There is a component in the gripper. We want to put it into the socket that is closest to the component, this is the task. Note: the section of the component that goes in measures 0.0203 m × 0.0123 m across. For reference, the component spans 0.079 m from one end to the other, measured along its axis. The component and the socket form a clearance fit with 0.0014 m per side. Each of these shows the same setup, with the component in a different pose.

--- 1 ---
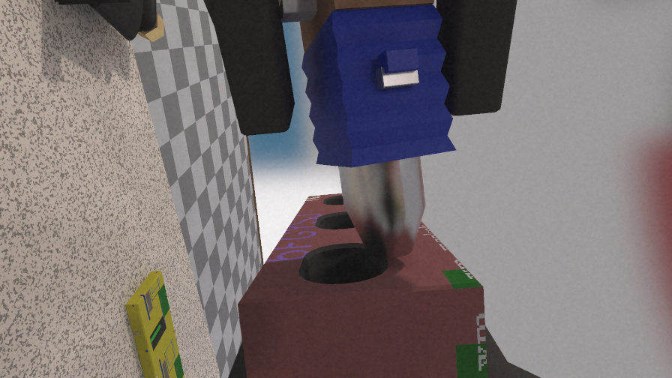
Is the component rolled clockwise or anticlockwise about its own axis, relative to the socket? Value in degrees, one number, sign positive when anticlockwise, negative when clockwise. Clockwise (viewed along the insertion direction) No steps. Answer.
17

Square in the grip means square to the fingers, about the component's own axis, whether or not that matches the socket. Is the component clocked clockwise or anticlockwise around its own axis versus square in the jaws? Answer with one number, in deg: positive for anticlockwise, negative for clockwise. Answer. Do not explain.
17

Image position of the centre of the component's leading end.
(388,248)

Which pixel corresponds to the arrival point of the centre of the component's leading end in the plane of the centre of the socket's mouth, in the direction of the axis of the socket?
(388,260)

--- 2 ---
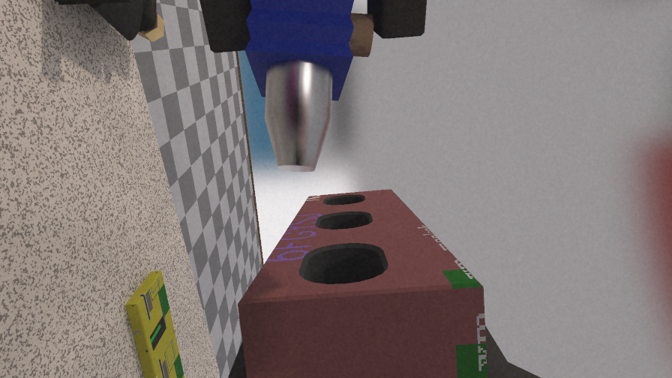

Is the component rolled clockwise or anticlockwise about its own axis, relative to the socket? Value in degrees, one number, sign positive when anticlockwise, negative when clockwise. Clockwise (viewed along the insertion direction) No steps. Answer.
7

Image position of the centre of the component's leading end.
(296,168)

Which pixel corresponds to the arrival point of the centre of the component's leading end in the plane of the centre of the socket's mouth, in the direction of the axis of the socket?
(306,263)

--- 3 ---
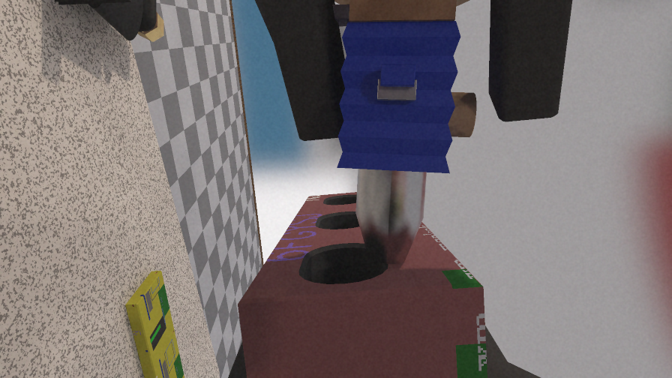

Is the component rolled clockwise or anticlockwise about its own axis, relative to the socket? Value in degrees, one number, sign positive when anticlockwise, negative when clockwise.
-7

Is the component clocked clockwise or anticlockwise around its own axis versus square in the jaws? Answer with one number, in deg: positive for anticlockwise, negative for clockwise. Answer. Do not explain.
6

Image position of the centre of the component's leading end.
(386,254)

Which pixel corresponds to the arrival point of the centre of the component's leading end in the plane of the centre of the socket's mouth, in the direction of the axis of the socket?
(387,257)

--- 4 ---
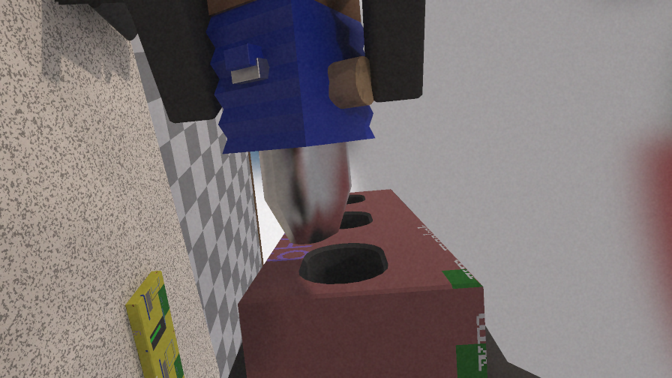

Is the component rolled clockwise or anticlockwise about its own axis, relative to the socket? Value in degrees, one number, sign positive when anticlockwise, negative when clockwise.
-28

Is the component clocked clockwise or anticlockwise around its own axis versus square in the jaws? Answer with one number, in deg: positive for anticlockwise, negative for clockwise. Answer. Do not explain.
-28

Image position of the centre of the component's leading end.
(314,235)

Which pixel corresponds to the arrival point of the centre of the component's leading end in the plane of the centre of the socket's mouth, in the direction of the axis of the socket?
(317,263)
